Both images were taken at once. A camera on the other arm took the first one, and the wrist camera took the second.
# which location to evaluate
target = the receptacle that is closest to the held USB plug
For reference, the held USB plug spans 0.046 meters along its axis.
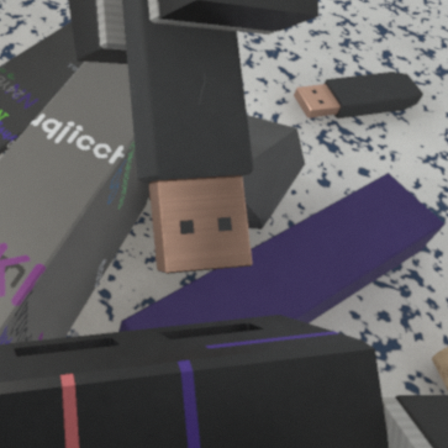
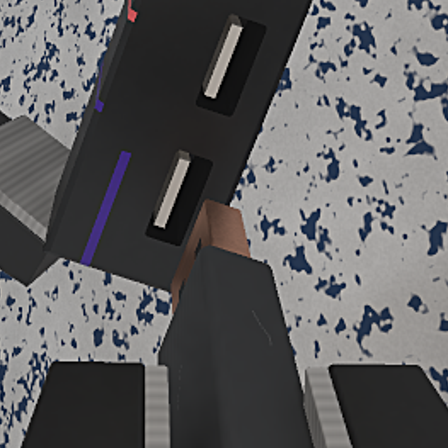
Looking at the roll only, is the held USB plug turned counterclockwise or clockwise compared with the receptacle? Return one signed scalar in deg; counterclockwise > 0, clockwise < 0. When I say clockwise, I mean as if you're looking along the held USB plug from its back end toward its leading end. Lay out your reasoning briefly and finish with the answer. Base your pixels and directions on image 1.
Across its leading end, its midline runs from (161, 272) to (246, 264)
Matched to the receptacle, that would run from (161, 272) to (246, 264)
So it's rolled about 0°
Answer: 0
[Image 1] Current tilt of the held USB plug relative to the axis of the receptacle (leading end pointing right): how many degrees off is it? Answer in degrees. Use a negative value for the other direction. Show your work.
Leading end at (204, 268)
30 mm back along its center line: (181, 51)
If it were straight, that would be at (181, 51)
The difference has a component of 0.1 px left
At about 7.14 px/mm, that's 0.1 / 7.14 = 0.0 mm
Its back end leans asin(0.0 / 30) = 0° that way
Answer: 0
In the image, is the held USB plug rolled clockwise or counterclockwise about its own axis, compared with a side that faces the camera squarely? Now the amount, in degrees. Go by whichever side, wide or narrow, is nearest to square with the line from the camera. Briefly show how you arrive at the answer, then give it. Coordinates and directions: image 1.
Across its leading end, its midline runs from (161, 272) to (246, 264)
Square to the camera, that would run from (159, 271) to (250, 266)
So it's rolled about 21° counterclockwise
Answer: Counterclockwise, 21°
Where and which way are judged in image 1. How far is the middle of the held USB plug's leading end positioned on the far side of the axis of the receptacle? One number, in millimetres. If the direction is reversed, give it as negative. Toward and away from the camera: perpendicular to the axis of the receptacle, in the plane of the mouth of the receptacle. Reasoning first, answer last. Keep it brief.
Image 1: leading end at (204, 268), receptacle at (211, 330)
Image 2: leading end at (205, 247), receptacle at (178, 198)
Let g be the gap along the axis, d the offset away from image 1's camera, and s the offset to the right in image 1
s ≈ -0.1 mm
In image 1 it looks 7.8 mm out along the axis: 0.98 g + 0.19 d = 7.8
In image 2 it looks 2.7 mm across the axis (right is positive): 0.71 d - 0.7 s = 2.7
Solving: g = 7.2 mm, d = 3.7 mm
Answer: 3.7
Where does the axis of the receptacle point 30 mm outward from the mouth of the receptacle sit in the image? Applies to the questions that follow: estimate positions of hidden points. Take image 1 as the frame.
(187, 97)
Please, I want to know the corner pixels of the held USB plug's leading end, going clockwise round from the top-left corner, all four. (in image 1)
(156, 271), (239, 263), (253, 266), (166, 274)
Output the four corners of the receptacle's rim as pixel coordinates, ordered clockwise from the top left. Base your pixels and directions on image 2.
(177, 149), (214, 161), (180, 247), (143, 235)
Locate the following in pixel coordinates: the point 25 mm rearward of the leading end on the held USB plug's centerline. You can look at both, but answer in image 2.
(225, 403)
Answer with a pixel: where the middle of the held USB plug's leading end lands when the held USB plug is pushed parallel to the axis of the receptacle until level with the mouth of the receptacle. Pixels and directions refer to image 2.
(201, 216)
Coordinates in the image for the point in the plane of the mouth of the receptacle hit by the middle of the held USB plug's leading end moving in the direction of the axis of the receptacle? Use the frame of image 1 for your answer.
(210, 325)
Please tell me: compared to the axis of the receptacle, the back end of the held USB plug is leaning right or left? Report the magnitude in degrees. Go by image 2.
0°
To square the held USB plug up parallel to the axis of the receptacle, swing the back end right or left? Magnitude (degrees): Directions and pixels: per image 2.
0°
